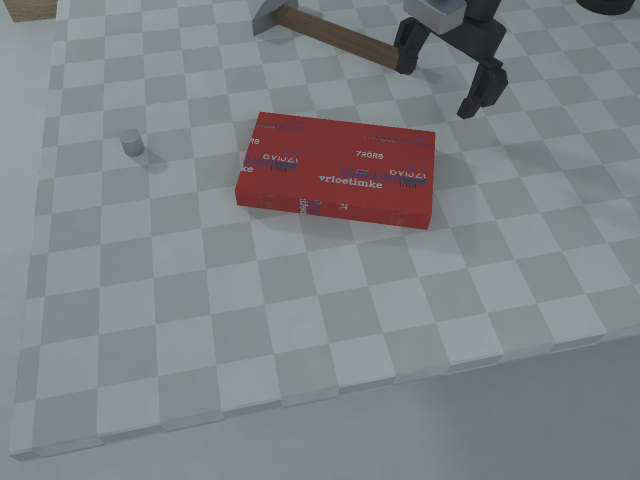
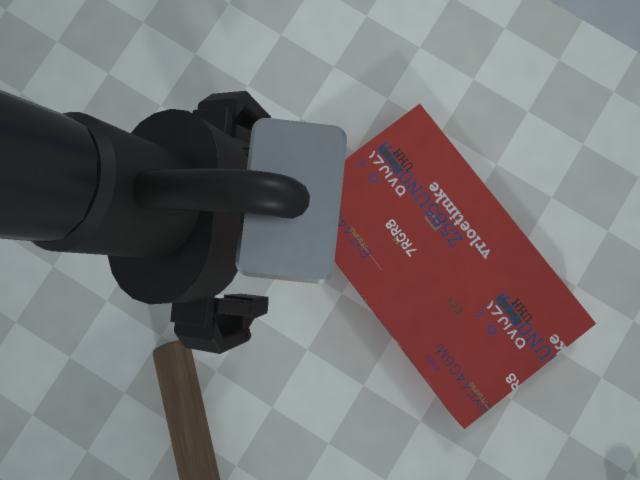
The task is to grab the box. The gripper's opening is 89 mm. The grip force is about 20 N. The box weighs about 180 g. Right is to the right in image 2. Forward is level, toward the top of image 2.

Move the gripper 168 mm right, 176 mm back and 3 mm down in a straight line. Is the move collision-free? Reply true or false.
true
